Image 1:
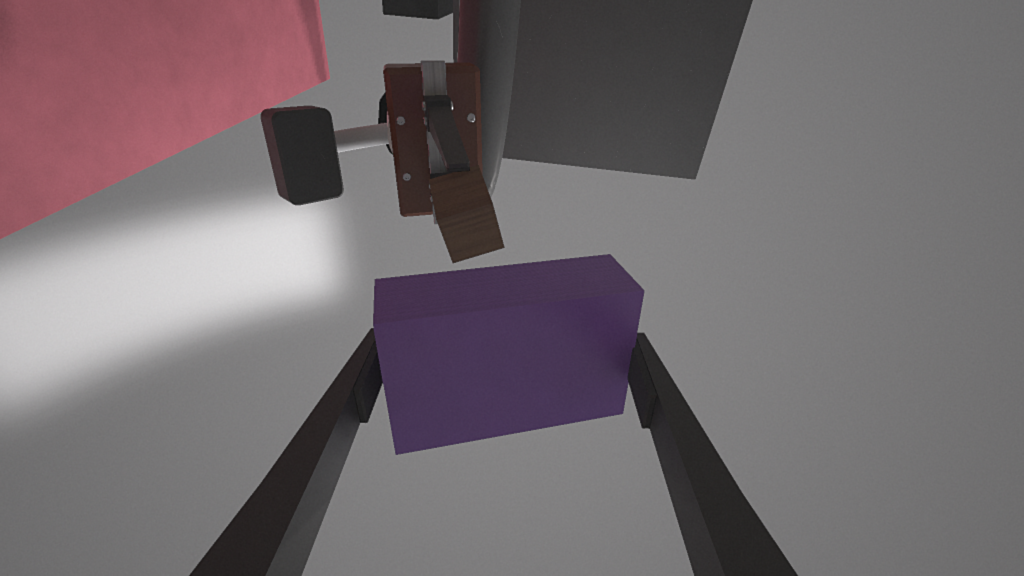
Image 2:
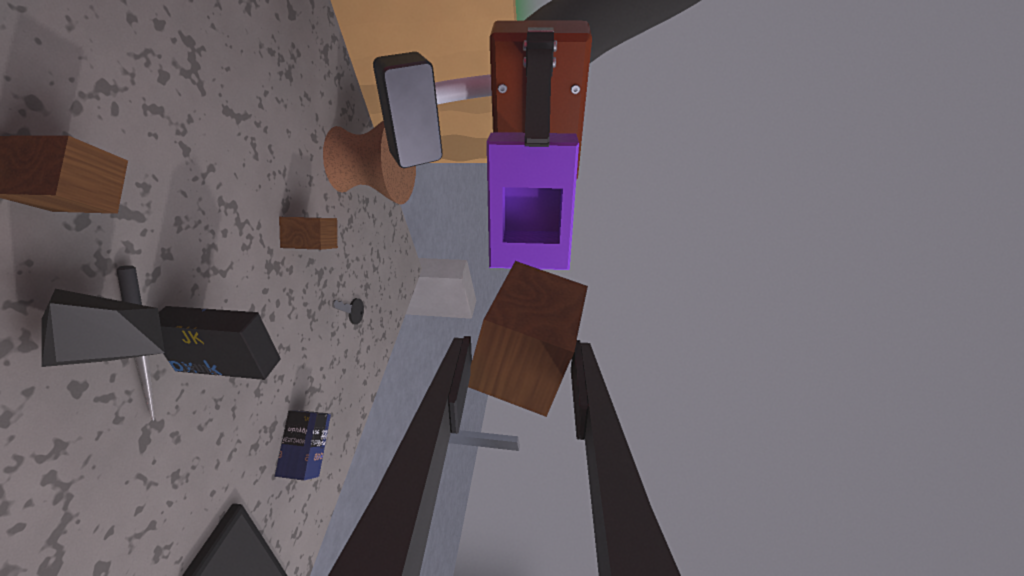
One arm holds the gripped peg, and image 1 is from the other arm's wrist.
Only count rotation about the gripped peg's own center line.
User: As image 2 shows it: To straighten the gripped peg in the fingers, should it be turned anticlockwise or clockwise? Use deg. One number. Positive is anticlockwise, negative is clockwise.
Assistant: 14

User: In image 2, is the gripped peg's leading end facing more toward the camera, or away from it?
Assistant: away

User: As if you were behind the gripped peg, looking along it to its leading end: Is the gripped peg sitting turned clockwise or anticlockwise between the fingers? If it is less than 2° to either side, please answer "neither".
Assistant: clockwise

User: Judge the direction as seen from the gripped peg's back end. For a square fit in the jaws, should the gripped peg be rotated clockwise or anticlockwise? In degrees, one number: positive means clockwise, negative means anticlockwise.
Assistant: -14

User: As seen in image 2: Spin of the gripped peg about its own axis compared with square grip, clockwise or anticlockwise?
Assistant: clockwise
